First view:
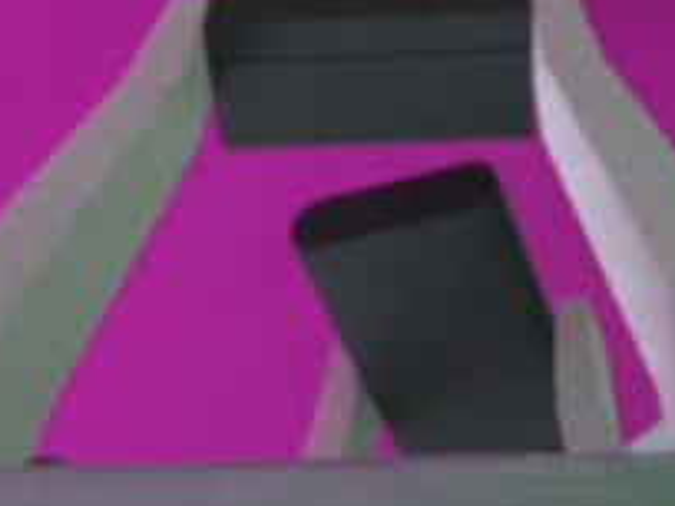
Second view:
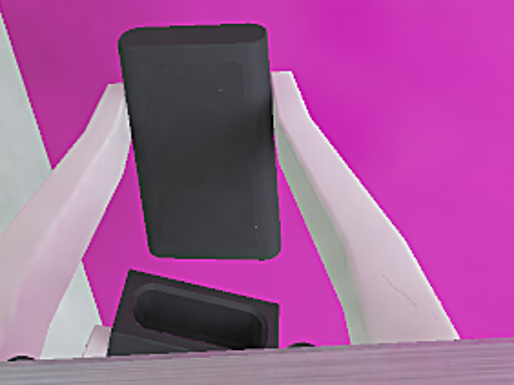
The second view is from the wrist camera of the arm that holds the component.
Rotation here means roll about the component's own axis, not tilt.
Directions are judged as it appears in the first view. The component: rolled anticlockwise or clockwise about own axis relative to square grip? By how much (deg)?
6° anticlockwise

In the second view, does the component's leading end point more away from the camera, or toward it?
away
